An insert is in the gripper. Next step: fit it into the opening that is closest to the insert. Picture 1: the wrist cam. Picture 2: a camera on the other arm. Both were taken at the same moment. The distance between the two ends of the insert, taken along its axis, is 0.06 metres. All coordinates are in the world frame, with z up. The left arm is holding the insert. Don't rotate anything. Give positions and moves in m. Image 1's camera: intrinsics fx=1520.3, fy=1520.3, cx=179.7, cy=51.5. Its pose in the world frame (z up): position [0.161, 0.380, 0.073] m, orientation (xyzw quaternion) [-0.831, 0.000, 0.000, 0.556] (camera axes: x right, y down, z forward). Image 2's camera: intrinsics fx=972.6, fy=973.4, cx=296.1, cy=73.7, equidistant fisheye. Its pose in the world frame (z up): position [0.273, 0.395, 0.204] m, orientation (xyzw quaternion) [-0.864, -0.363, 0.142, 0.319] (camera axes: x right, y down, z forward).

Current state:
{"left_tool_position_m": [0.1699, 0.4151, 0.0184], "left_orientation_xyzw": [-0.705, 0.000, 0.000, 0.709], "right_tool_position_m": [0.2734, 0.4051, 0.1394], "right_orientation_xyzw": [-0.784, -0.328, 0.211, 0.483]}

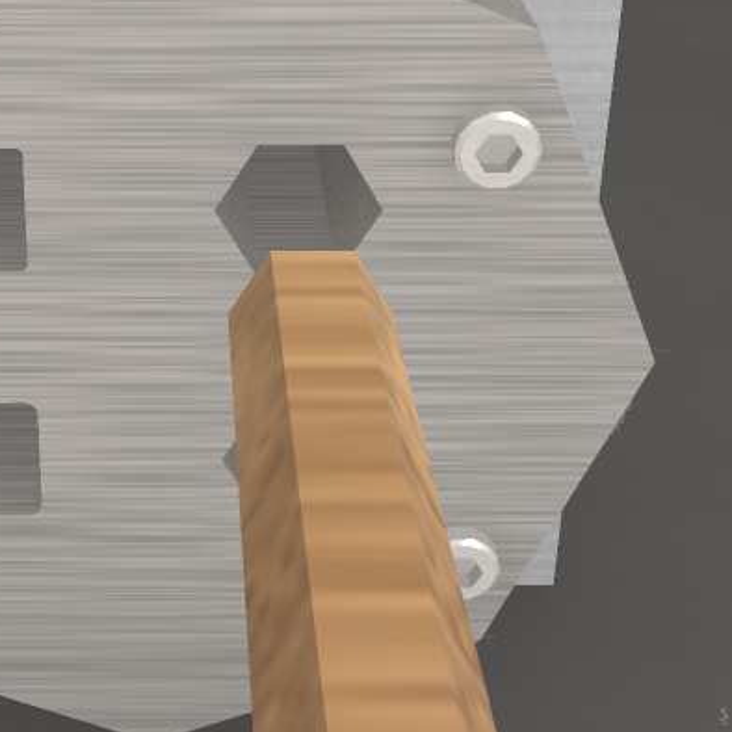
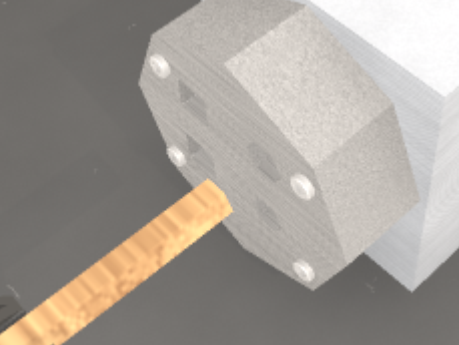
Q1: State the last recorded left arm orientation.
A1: [-0.705, 0.000, 0.000, 0.709]
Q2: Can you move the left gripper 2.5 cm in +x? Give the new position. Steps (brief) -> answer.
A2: Now at [0.1699, 0.4151, 0.0184]
Move by [0.0250, 0.0000, 0.0000]
x: 0.1699 + 0.0250 = 0.1949
y: 0.4151 + 0.0000 = 0.4151
z: 0.0184 + 0.0000 = 0.0184
Answer: [0.1949, 0.4151, 0.0184]
